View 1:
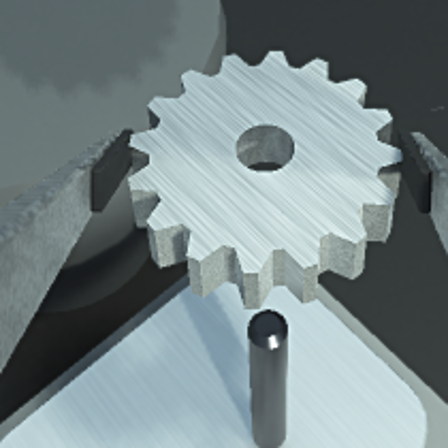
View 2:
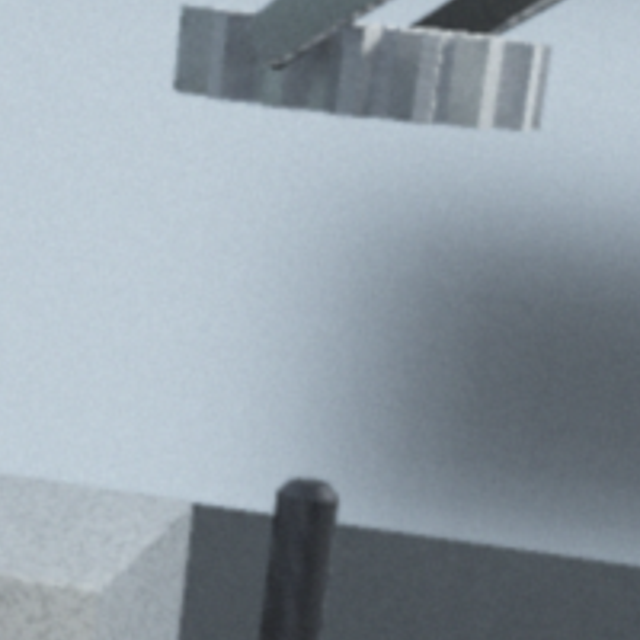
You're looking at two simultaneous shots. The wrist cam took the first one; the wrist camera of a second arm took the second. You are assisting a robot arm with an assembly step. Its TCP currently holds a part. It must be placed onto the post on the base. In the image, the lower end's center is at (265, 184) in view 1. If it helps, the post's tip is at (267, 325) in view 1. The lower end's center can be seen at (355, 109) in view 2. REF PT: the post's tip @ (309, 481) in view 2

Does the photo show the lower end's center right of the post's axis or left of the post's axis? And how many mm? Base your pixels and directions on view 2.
left, 0.2 mm
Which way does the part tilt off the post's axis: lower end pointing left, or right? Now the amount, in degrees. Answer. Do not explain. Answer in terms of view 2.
0 deg
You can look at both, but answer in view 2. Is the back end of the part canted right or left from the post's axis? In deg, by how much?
0 deg
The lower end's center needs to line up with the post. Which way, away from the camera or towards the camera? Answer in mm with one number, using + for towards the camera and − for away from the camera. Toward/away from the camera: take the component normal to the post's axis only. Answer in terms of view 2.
0.1
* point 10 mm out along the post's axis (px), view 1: (267, 296)
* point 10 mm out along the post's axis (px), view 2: (320, 399)
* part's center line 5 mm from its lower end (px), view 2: (361, 63)
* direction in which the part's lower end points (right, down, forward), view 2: [-0.10, 0.93, 0.36]
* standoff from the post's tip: 43.0 mm
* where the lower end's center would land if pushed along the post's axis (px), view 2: (307, 481)
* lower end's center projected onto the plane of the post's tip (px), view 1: (267, 323)
